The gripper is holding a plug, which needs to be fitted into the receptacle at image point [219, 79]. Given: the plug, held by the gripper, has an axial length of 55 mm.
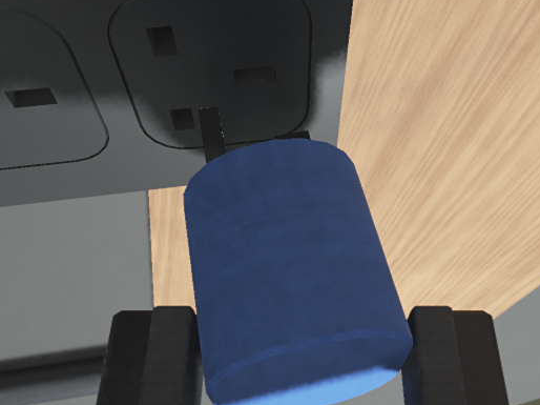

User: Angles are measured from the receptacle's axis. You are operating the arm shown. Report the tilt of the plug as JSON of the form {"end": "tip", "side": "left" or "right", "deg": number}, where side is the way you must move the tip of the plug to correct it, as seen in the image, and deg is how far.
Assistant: {"end": "tip", "side": "right", "deg": 4}
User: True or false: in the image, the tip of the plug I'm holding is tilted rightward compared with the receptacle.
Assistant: False
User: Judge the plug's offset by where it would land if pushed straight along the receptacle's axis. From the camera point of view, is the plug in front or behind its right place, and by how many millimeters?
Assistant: Behind, 15.1 mm
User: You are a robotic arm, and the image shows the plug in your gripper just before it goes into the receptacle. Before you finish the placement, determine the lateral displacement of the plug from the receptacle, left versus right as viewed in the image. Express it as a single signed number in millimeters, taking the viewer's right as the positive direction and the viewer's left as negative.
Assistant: +6.7 mm
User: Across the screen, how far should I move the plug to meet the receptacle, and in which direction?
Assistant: 6.7 mm to the left
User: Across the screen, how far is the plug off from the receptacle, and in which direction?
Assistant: 6.7 mm to the right
